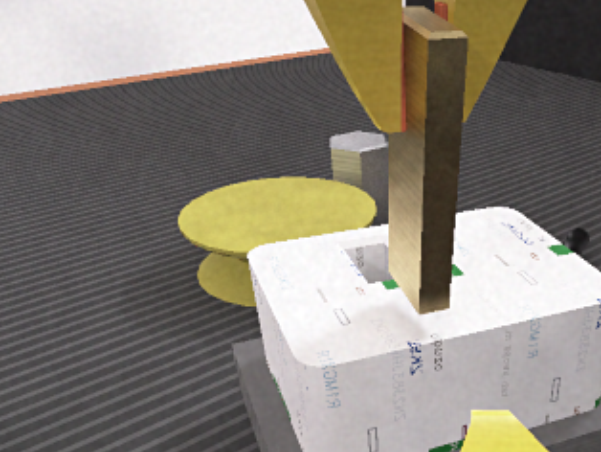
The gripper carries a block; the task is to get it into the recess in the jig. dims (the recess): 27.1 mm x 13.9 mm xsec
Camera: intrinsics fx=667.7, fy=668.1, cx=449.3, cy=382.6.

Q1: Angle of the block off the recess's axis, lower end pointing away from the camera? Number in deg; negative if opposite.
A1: 5
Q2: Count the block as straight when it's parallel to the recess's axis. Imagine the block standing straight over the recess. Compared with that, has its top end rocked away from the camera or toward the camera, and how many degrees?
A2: Toward the camera, 5 degrees.
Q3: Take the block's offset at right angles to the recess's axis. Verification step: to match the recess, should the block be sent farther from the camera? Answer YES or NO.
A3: YES
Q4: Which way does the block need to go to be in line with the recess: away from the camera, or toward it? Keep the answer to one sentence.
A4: It needs to go away from the camera.
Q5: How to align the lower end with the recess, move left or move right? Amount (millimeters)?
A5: Left, 11 mm
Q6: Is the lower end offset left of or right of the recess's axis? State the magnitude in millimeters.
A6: Right, 11 mm
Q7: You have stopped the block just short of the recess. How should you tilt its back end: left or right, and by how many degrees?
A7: Left, 2°
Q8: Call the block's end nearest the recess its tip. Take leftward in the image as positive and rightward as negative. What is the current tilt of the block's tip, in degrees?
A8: 2°
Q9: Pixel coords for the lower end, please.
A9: (418, 292)
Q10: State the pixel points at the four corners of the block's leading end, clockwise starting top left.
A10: (393, 275), (415, 271), (444, 310), (420, 315)
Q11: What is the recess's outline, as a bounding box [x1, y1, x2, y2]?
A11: [342, 236, 414, 280]
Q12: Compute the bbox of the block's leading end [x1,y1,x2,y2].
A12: [393, 271, 444, 315]
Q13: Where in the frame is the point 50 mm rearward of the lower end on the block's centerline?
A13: (424, 98)
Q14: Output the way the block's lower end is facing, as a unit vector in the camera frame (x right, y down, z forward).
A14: [-0.06, 0.75, 0.66]
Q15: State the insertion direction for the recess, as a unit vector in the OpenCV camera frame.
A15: [-0.01, 0.80, 0.59]
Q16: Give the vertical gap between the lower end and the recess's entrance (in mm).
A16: 5 mm
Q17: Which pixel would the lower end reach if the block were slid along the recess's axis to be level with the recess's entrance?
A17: (418, 309)
